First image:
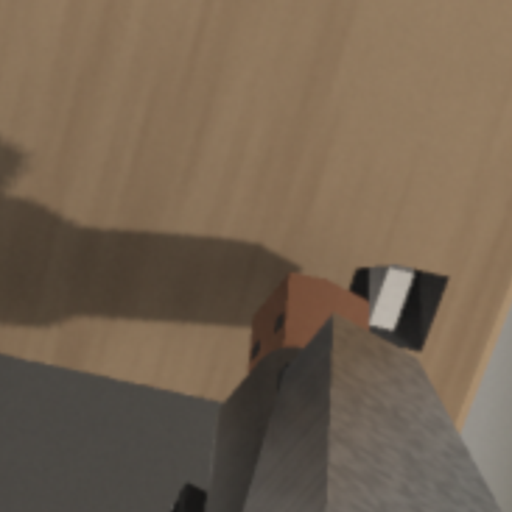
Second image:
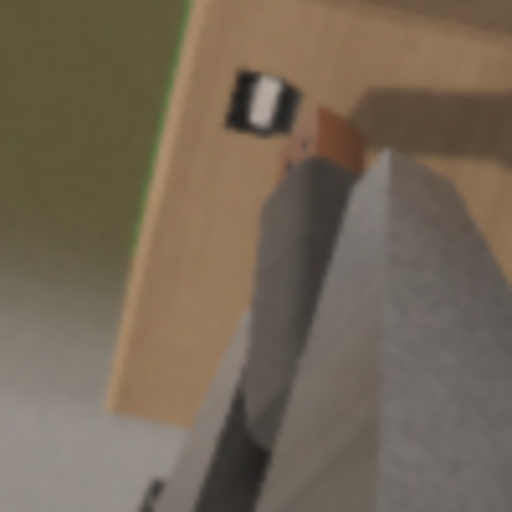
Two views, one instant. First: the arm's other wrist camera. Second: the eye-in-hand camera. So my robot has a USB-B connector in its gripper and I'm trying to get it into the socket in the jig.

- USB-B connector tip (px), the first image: (307, 312)
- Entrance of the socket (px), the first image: (391, 305)
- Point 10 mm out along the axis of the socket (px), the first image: (391, 382)
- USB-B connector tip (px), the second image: (325, 141)
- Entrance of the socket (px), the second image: (264, 106)
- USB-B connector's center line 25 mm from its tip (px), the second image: (320, 284)
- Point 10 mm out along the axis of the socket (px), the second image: (259, 156)
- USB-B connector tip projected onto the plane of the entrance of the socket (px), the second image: (326, 122)
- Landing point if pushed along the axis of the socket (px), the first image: (309, 283)
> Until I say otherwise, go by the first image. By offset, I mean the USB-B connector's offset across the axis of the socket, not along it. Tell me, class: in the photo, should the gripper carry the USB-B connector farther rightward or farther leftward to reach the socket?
It should carry it farther rightward.
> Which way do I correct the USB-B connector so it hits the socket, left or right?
right
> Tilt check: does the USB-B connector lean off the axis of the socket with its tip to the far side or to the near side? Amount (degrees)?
0°
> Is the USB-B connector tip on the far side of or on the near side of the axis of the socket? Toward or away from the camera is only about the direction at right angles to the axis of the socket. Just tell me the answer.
Near side
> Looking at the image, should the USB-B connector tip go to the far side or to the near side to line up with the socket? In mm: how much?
Far side, 2 mm
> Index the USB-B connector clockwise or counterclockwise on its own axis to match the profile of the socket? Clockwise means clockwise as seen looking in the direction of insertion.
Counterclockwise
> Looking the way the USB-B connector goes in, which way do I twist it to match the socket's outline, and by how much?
Counterclockwise, 19°
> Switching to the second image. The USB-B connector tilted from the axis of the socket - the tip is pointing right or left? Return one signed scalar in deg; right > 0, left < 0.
0
